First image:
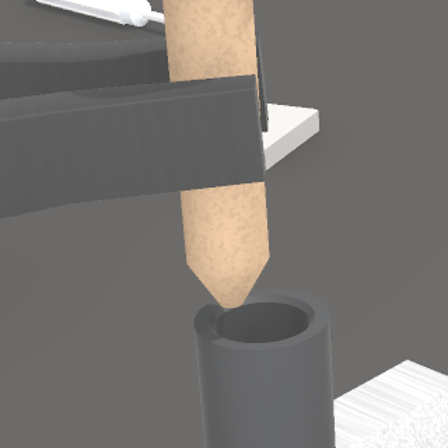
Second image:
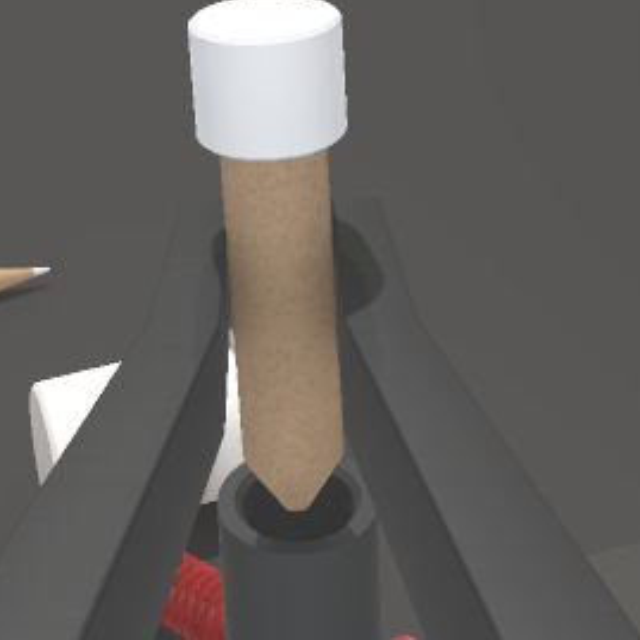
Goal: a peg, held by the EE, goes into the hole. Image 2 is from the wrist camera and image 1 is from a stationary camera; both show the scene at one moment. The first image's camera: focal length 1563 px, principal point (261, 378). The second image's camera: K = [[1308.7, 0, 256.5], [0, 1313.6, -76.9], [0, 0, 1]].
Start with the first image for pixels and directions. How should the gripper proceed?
Shift the peg 4.3 mm right. Then guide it straight in.
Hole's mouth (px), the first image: (261, 318)
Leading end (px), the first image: (231, 303)
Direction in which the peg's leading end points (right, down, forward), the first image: [0.06, 0.88, 0.47]
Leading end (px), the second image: (296, 502)
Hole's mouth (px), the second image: (297, 497)
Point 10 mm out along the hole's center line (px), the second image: (294, 427)
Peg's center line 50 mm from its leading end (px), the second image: (270, 116)
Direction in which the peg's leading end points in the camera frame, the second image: [0.07, 0.97, 0.23]
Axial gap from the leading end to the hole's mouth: 2.6 mm
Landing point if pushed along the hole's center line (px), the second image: (297, 520)
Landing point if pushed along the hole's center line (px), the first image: (232, 319)

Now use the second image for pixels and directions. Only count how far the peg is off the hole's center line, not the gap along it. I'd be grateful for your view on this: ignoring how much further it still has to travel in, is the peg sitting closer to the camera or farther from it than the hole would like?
closer

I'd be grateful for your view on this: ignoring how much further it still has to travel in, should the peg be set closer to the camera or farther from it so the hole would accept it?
farther
